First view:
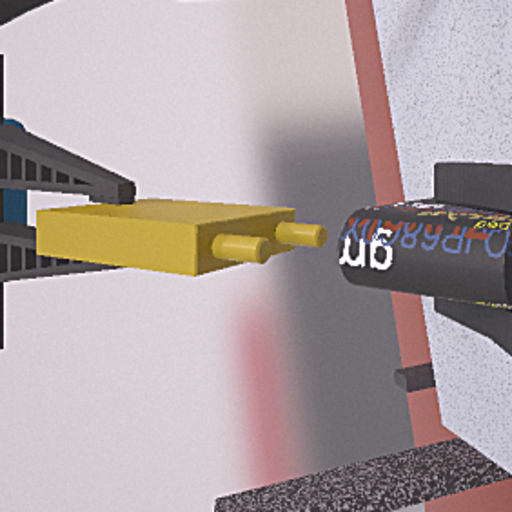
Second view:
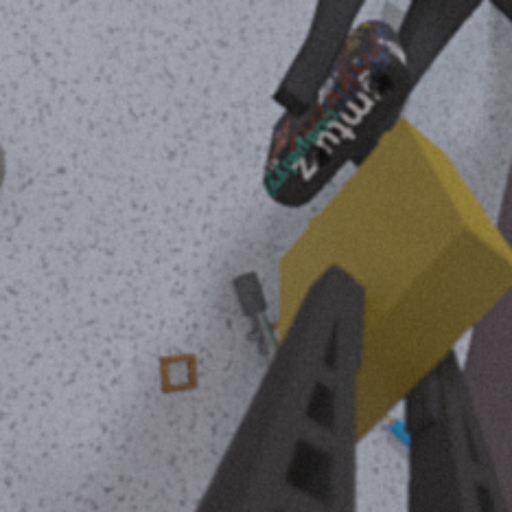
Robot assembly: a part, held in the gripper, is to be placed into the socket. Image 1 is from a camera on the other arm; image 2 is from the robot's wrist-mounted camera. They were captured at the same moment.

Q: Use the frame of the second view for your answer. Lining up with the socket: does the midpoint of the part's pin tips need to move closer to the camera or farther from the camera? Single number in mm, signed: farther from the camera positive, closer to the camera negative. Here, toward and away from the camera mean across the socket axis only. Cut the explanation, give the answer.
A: -4.6

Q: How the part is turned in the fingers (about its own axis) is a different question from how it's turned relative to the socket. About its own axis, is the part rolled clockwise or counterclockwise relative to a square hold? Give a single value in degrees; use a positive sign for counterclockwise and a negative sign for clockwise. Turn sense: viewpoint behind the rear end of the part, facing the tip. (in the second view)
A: 0

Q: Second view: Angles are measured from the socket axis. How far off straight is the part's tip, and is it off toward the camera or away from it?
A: 5°, away from the camera

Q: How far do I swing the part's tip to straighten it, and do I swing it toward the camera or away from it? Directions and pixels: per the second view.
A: 5°, toward the camera
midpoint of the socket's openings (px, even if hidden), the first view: (387, 239)
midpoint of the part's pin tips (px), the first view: (296, 243)
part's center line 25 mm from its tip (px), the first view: (219, 235)
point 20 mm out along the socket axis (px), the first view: (318, 232)
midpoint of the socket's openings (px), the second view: (348, 122)
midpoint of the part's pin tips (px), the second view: (355, 185)
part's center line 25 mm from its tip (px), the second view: (366, 226)
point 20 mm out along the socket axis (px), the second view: (349, 151)
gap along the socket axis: 29.4 mm
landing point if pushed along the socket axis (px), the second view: (353, 139)
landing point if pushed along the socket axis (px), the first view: (393, 254)
